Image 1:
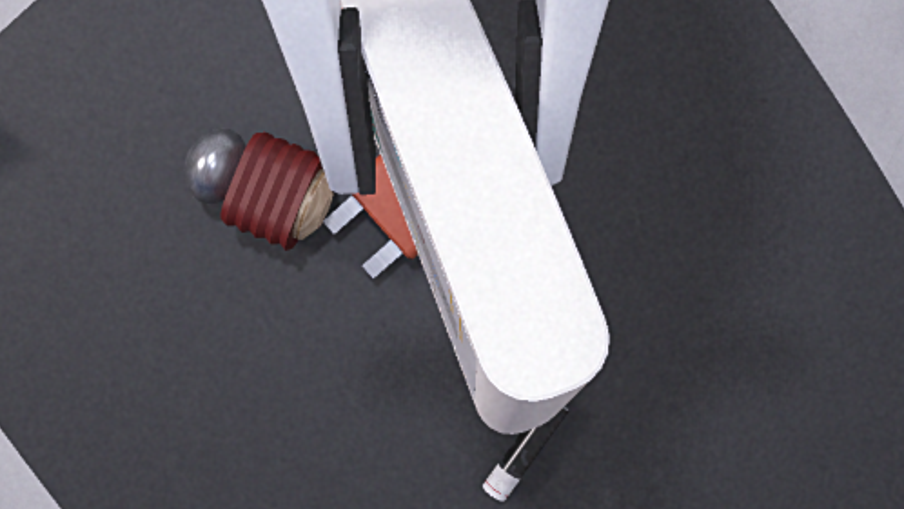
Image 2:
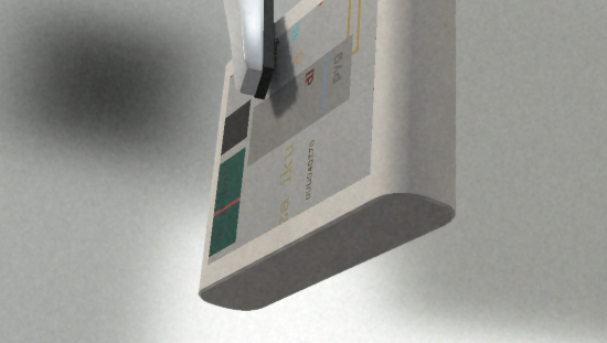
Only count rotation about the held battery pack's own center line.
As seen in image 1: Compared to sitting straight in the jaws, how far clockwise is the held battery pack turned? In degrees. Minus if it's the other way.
-18
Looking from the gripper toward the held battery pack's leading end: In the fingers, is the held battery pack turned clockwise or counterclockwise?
counterclockwise
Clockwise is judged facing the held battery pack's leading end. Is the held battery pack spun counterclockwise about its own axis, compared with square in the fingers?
no
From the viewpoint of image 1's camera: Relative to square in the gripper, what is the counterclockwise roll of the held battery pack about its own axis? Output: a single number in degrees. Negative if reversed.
18
